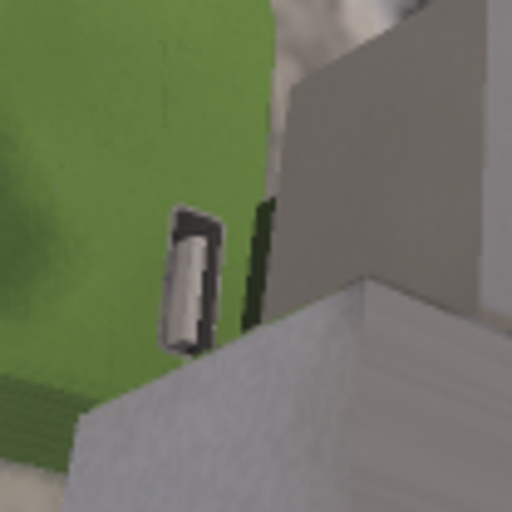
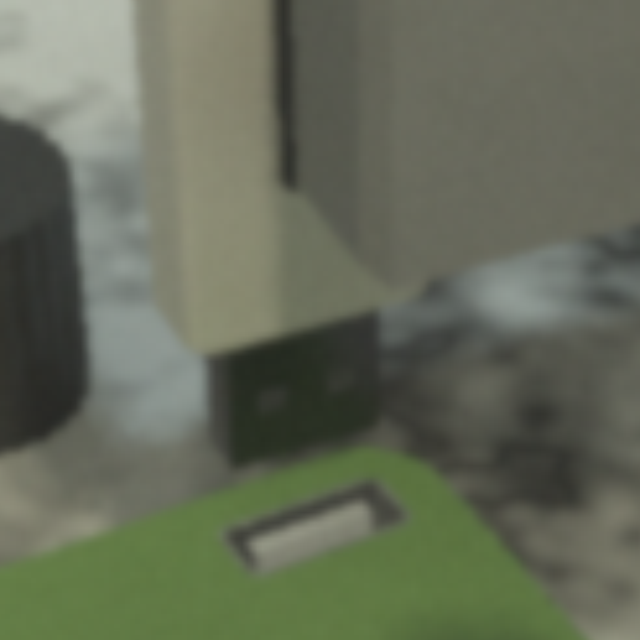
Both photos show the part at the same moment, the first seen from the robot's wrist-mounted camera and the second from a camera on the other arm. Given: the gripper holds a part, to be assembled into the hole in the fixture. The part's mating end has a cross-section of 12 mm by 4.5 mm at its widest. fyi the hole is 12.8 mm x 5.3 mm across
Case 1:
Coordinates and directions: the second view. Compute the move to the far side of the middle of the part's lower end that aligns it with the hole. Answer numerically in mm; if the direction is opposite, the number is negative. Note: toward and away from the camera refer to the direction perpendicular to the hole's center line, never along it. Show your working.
The second view: leading end at (295,433), hole at (315,525)
The first view: leading end at (266,275), hole at (192,282)
Let g be the gap along the axis, d the offset away from the second view's camera, and s the offset to the right in the second view
s ≈ -1.3 mm
In the second view it looks 6.8 mm out along the axis: 0.76 g + 0.65 d = 6.8
In the first view it looks 2.5 mm across the axis (down is positive): 0.9 d + 0.43 s = 2.5
Solving: g = 6.0 mm, d = 3.4 mm
Final answer: -3.4
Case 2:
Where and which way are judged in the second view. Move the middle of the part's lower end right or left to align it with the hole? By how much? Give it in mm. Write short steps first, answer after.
Leading end at (295,433), hole at (315,525)
Gap along the axis ≈ 6.0 mm
Pushed straight in, it lands at (297,496)
Its miss has a component of 17.7 px left
Scale that way ≈ 13.52 px/mm
Offset = 17.7 / 13.52 = 1.3 mm
Final answer: 1.3 mm right
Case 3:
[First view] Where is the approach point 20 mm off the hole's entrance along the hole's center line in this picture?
(338,206)
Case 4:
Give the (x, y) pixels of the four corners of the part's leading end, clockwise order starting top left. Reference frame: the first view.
(254,204), (293,221), (279,350), (238,334)
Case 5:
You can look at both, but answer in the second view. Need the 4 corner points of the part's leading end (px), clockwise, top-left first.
(207,438), (356,395), (382,429), (232,473)
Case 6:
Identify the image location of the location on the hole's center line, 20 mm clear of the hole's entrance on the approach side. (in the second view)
(310,306)
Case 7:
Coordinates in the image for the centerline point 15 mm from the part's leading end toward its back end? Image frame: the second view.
(290,265)
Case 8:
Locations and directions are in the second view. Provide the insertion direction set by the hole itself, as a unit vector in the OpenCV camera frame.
[-0.07, 0.73, 0.67]
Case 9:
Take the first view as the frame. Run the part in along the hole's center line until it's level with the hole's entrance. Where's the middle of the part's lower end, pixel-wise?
(224,297)
